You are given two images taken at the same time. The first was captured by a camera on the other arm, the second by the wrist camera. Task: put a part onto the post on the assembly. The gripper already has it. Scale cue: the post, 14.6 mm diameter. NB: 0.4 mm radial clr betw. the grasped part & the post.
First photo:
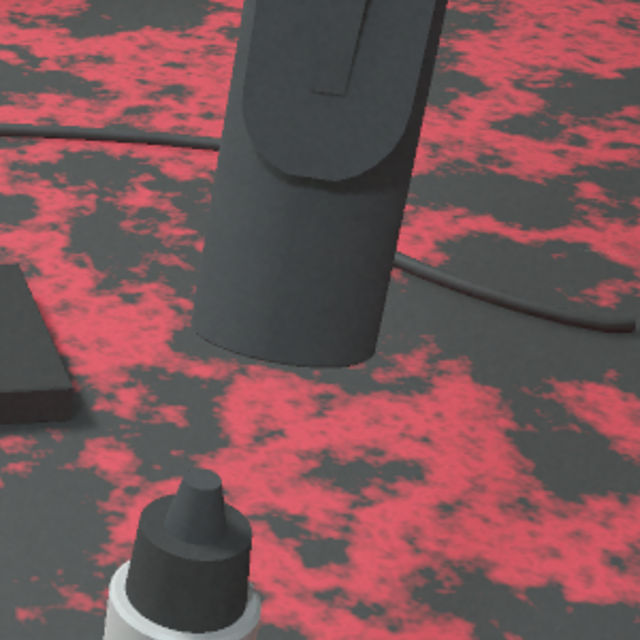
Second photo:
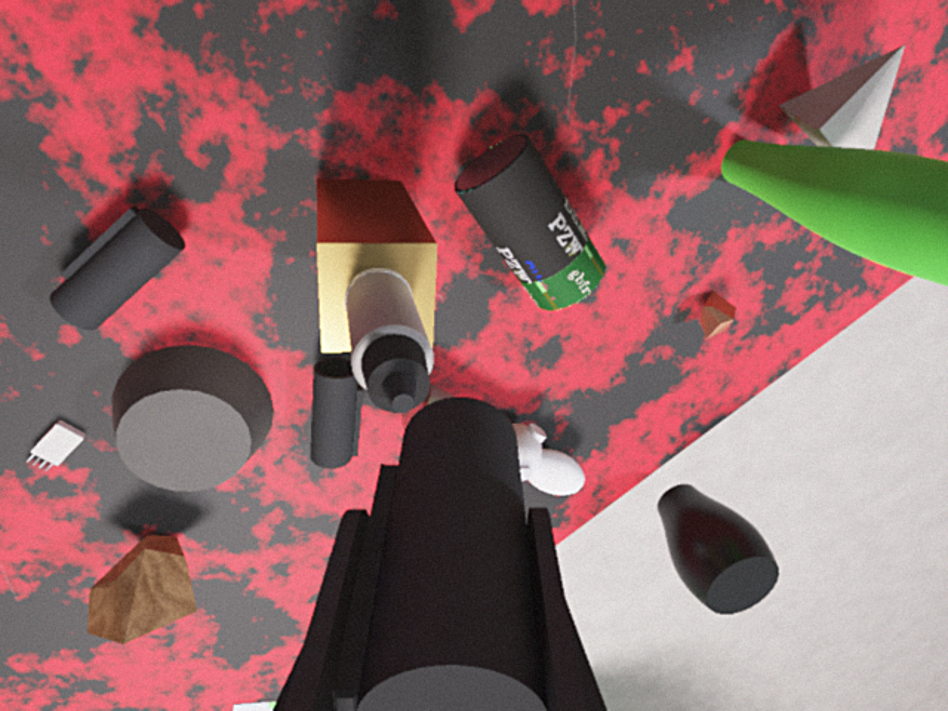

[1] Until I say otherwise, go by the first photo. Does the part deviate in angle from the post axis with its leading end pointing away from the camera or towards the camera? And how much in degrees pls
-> towards, 13°

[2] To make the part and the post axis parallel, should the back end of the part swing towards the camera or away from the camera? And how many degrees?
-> towards, 13°

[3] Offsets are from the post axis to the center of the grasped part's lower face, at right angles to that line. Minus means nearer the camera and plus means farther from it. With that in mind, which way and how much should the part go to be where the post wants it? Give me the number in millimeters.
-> +6.9 mm

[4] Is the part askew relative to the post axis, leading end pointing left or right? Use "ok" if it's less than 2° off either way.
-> ok

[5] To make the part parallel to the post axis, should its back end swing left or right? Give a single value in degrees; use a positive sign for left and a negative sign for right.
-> 1

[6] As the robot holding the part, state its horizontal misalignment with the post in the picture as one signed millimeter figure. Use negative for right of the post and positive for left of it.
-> -5.9 mm
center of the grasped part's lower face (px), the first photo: (281, 338)
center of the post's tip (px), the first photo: (202, 478)
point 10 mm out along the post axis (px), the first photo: (213, 406)
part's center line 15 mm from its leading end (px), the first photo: (307, 197)
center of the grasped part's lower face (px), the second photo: (459, 444)
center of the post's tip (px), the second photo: (403, 403)
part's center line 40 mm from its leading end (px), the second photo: (453, 675)
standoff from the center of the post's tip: 23.8 mm
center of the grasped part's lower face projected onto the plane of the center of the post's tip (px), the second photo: (434, 373)
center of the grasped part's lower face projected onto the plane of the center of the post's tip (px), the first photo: (249, 522)

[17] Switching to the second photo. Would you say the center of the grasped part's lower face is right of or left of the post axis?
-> right

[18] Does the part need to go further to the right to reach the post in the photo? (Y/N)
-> N
